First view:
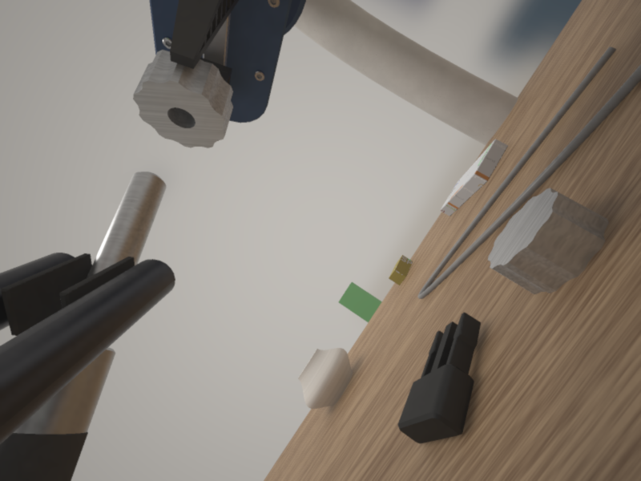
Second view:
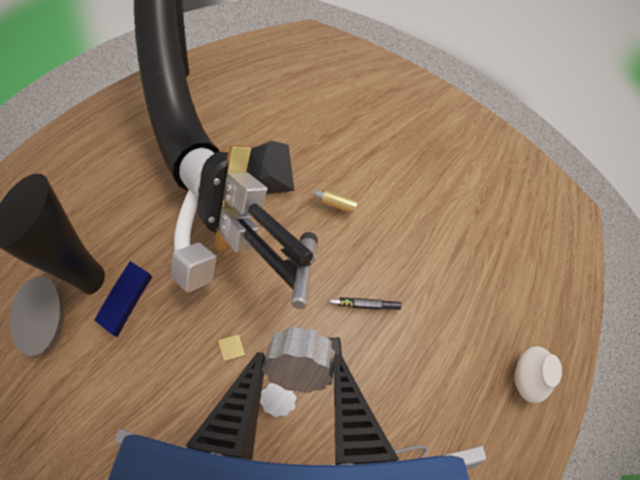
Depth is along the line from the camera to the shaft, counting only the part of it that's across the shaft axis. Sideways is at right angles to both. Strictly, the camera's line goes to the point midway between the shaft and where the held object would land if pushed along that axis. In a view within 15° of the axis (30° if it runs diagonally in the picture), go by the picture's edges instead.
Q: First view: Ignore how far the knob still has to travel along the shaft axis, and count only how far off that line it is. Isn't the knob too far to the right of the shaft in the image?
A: Yes
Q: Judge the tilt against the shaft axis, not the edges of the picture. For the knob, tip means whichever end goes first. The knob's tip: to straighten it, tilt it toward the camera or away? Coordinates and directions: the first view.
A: Toward, by 3°.
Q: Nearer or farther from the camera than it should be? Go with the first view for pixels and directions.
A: farther
